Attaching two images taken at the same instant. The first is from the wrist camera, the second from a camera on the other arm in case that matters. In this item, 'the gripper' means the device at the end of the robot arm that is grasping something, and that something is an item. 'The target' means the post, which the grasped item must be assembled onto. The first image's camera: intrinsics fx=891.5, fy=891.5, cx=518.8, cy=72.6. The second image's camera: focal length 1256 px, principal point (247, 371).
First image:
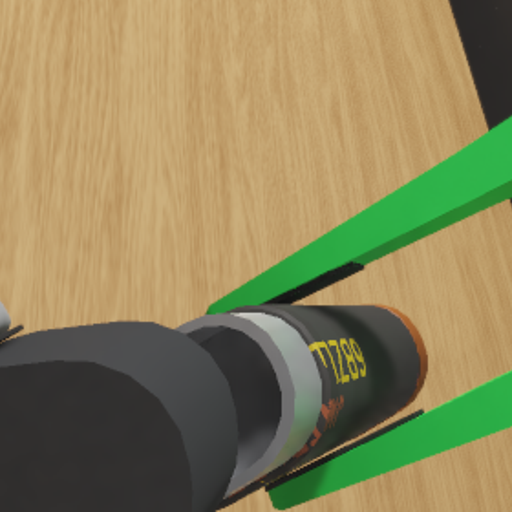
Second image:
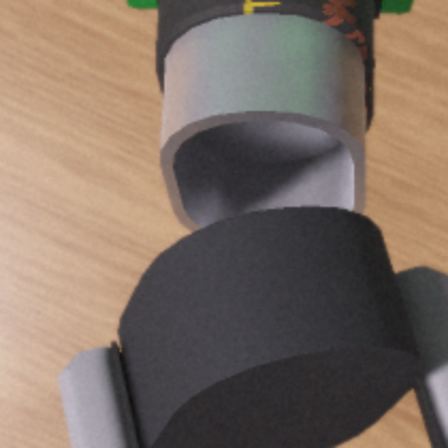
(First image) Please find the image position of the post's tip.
(185, 418)

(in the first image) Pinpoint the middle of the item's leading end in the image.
(93, 438)

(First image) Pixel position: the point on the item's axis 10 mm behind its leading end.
(53, 472)

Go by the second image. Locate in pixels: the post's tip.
(265, 186)

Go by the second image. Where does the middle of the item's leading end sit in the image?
(246, 287)

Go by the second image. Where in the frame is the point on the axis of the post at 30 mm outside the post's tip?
(260, 434)

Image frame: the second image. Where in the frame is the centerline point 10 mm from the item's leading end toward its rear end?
(267, 364)

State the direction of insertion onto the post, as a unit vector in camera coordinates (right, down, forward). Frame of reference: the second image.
[0.02, -0.93, 0.38]

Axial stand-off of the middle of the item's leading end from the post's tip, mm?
9.1 mm

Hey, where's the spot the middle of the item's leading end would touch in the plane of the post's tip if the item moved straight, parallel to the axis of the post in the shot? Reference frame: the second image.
(248, 218)

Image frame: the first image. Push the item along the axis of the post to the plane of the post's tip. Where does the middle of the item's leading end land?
(129, 429)

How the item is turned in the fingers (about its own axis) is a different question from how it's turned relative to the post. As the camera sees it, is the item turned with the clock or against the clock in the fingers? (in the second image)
with

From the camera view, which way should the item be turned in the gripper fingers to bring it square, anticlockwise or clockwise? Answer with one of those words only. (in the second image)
anticlockwise

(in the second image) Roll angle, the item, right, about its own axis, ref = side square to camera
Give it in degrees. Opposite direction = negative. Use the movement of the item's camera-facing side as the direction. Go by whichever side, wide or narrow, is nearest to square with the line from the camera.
25

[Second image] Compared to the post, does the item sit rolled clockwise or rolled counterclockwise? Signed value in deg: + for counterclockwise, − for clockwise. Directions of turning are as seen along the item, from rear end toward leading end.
-24

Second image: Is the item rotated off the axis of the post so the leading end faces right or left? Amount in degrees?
15° left

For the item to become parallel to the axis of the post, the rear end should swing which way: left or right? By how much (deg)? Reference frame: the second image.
15° left

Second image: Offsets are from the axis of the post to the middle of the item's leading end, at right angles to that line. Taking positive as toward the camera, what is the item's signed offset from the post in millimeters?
-7.6 mm

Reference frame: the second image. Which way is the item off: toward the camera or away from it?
Away from the camera, 7.6 mm.

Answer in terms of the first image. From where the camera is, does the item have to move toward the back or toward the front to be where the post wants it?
front

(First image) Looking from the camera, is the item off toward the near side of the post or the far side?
Far side
